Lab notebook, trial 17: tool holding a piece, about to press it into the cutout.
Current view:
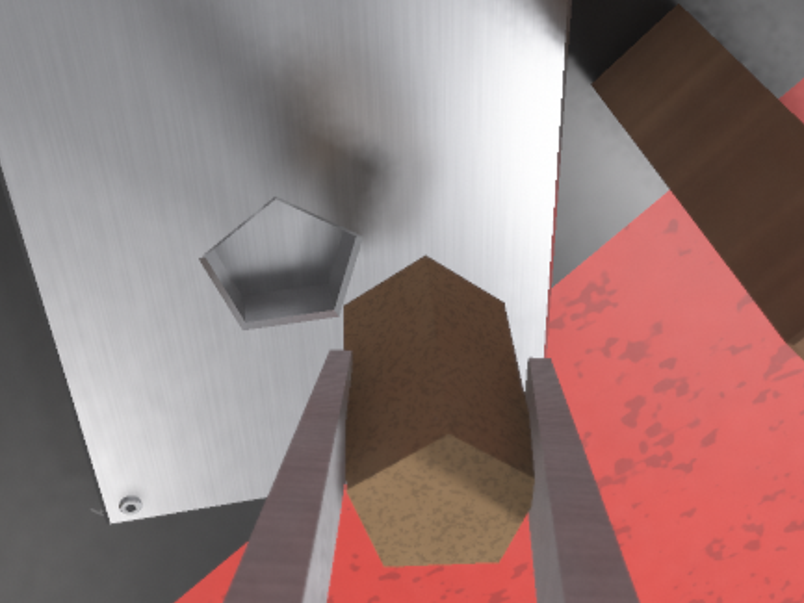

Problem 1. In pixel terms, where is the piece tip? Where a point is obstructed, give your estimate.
(423, 325)

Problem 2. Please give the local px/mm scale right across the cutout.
6.1

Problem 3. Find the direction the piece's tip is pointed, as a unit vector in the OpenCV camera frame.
[-0.07, -0.61, 0.79]

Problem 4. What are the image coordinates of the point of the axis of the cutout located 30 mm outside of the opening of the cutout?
(307, 388)

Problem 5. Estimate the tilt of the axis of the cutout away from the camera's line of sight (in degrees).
35

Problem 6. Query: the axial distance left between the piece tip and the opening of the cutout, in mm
19.7

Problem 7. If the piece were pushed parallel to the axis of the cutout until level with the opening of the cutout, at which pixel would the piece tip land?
(399, 253)

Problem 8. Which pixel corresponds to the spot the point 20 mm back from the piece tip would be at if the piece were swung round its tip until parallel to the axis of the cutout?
(453, 412)

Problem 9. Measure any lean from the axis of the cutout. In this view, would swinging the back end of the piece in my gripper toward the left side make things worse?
Yes

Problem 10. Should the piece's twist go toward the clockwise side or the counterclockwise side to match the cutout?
counterclockwise

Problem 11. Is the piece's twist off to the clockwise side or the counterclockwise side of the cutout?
clockwise

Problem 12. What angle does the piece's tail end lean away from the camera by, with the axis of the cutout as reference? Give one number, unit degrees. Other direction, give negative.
-3

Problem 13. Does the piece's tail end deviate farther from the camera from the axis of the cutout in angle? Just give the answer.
No

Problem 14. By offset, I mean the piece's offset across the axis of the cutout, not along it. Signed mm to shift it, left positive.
19.0 mm
